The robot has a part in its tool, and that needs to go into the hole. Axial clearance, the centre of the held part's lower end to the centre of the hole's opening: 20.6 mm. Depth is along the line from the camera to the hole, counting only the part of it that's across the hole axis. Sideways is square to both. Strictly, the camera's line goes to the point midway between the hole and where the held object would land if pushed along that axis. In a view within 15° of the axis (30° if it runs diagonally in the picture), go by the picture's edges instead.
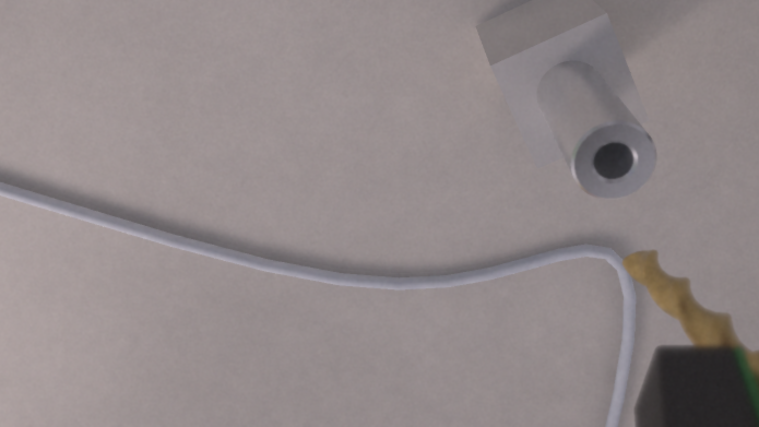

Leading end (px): (639, 259)
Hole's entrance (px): (614, 162)
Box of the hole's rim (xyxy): [594, 143, 634, 180]
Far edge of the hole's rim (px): (623, 177)
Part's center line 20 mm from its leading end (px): (702, 320)
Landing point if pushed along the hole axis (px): (598, 185)
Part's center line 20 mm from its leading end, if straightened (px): (699, 367)

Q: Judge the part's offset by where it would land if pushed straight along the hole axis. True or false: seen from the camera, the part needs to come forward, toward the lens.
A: True

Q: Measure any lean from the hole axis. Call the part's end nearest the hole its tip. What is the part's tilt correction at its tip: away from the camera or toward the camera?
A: The tip needs 11.5° toward the camera.
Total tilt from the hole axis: 13.4°
